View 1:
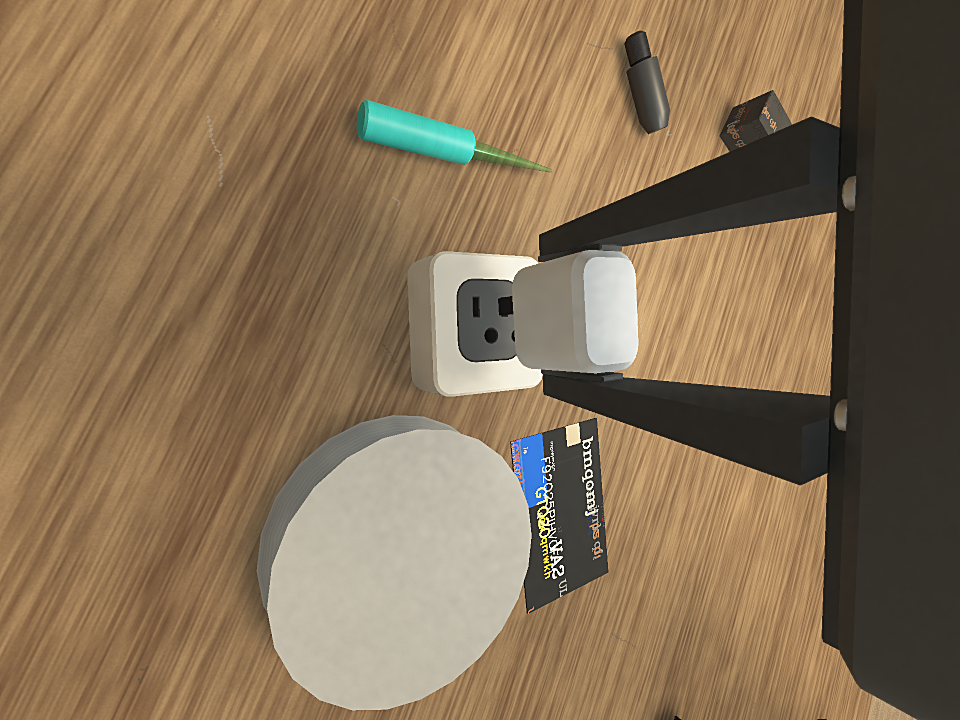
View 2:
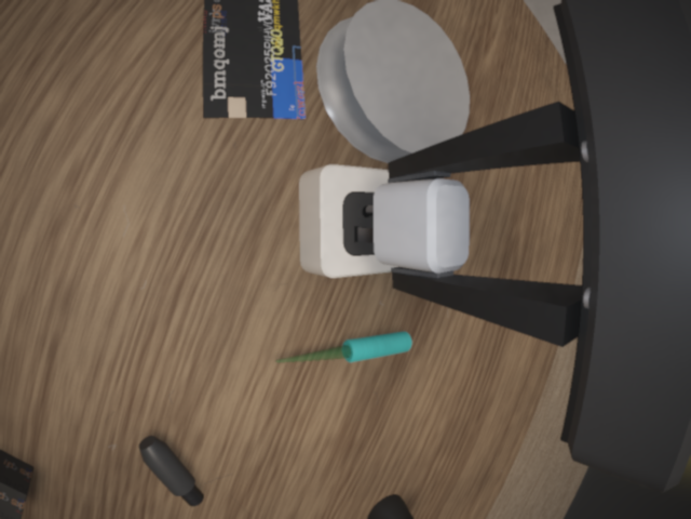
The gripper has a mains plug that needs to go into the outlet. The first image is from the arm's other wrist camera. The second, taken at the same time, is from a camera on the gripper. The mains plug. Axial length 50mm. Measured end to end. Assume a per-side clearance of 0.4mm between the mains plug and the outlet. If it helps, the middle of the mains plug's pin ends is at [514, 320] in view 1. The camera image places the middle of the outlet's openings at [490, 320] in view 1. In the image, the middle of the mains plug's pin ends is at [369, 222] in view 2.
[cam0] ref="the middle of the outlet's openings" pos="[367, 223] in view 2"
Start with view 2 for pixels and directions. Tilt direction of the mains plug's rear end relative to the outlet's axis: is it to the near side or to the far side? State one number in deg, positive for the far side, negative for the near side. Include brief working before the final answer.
If it were straight, the mains plug would be seen about 37° from end-on
It's seen about 39° from end-on
Its rear end leans 39 - 37 = 2° to the far side, so its leading end points to the near side
=> 2
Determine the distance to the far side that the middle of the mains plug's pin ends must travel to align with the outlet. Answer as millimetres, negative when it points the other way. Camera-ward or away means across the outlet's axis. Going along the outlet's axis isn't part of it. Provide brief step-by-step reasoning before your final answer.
View 2: leading end at [369, 222], outlet at [367, 223]
View 1: leading end at [514, 320], outlet at [490, 320]
Let g be the gap along the axis, d the offset away from view 2's camera, and s the offset downward in view 2
s ≈ -0.4 mm
In view 2 it looks 1.0 mm out along the axis: 0.6 g + 0.8 d = 1.0
In view 1 it looks 9.0 mm out along the axis: 0.52 g - 0.85 d + 0.03 s = 9.0
Solving: g = 8.7 mm, d = -5.3 mm
=> 5.3
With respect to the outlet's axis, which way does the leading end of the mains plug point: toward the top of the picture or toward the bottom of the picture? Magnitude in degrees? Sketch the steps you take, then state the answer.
Leading end at [369, 222]
30 mm back along its center line: [415, 224]
If it were straight, that would be at [414, 222]
The difference has a component of 1.7 px toward the bottom of the picture
At about 2.48 px/mm, that's 1.7 / 2.48 = 0.7 mm
Its rear end leans asin(0.7 / 30) = 1° that way, so its leading end points toward the top of the picture
=> Up, 1°
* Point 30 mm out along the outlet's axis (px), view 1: [538, 317]
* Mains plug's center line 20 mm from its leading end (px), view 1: [547, 317]
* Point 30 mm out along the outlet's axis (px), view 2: [408, 223]
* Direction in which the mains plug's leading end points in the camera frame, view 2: [-0.56, -0.10, 0.82]
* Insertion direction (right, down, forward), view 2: [-0.54, -0.08, 0.84]
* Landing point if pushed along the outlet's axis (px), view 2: [358, 222]
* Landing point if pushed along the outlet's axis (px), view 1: [502, 321]
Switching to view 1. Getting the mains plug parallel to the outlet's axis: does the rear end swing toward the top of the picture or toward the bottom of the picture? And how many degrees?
Down, 1°
